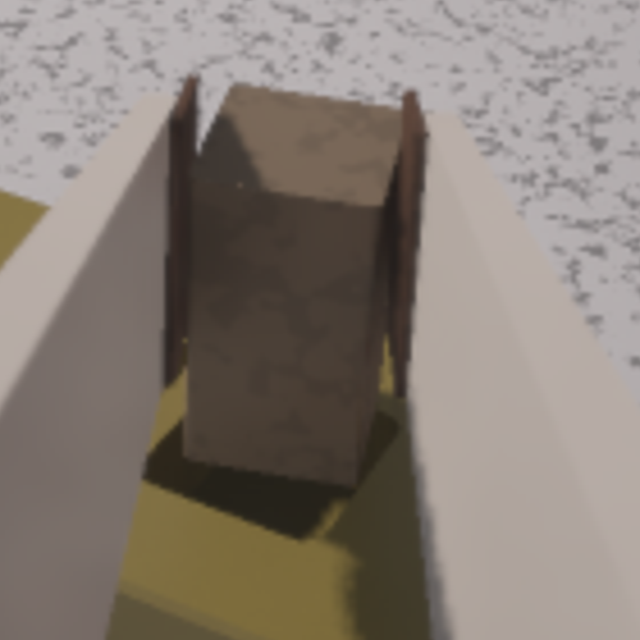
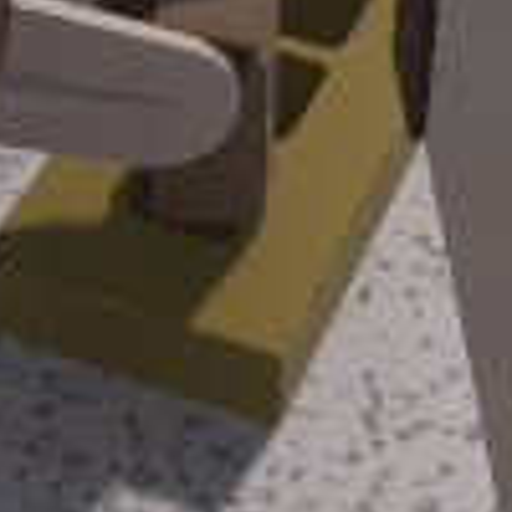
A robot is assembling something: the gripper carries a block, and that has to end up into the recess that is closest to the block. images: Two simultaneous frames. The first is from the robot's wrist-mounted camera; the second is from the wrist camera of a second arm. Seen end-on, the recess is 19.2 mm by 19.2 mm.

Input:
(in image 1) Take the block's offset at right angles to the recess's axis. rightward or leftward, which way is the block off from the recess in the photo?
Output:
rightward

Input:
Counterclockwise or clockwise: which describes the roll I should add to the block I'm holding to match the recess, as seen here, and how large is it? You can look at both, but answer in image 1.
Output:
Clockwise, 17°.

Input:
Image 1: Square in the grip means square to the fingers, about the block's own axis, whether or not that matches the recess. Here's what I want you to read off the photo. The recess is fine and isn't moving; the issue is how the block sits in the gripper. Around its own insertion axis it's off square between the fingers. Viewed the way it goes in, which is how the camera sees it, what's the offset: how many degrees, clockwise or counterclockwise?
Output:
10 degrees clockwise

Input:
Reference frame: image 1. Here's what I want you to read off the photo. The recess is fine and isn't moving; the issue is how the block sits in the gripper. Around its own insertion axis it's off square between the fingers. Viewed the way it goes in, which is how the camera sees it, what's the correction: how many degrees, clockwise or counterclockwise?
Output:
10 degrees counterclockwise

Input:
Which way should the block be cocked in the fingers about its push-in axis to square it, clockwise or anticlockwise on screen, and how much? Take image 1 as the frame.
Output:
anticlockwise, 10°

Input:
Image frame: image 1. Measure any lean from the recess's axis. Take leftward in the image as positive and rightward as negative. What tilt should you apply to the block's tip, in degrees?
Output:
-2°

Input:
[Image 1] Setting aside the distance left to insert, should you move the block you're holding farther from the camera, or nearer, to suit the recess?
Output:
Nearer

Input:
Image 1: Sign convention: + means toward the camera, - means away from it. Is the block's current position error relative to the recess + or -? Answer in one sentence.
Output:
The error is -.

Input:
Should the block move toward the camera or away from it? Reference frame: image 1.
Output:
toward
